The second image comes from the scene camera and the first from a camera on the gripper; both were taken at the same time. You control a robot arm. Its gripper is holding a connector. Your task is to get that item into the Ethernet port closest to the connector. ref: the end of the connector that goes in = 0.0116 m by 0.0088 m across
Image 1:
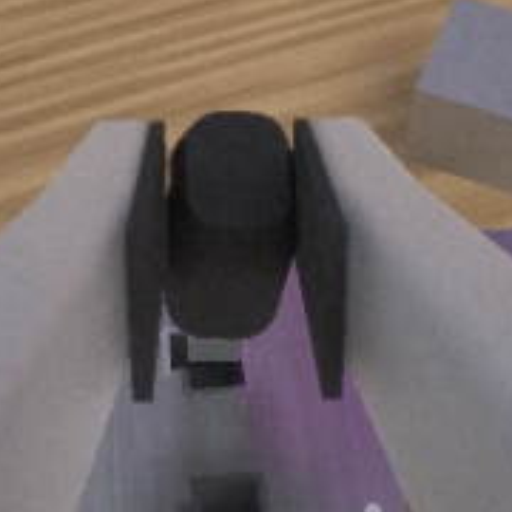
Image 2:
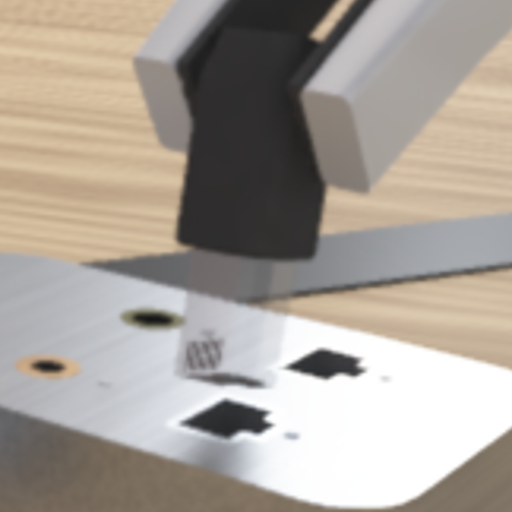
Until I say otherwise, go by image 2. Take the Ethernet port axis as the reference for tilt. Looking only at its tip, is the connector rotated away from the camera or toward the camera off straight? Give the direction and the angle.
Toward the camera, 12.2°
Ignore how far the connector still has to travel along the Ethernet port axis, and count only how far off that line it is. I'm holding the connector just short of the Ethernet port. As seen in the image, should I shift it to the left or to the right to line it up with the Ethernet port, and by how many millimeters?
To the right, 0.7 mm
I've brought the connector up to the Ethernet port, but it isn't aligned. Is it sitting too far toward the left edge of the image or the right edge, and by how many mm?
The left edge, 0.7 mm
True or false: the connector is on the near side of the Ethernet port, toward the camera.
True
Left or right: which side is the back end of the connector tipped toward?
Right
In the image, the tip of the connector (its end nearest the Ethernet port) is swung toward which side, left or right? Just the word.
left
